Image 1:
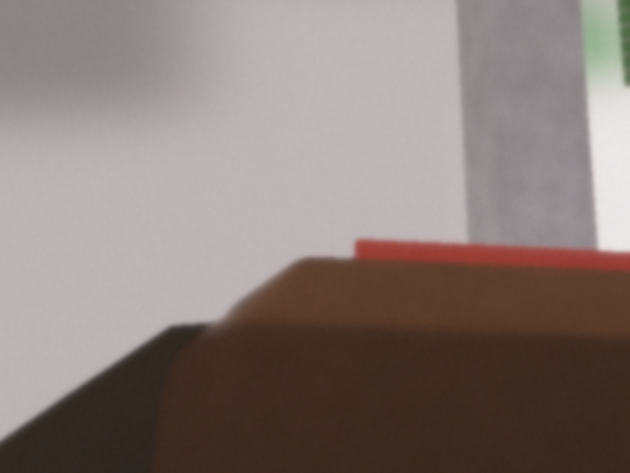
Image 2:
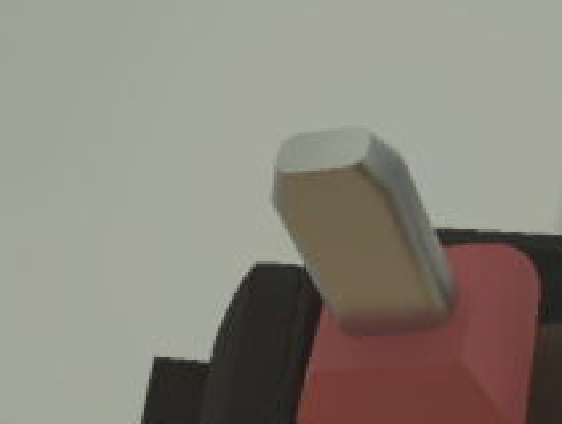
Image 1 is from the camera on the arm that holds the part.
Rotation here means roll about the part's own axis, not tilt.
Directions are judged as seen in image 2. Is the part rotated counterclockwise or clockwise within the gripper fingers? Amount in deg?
counterclockwise, 7°
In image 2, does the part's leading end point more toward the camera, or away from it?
toward
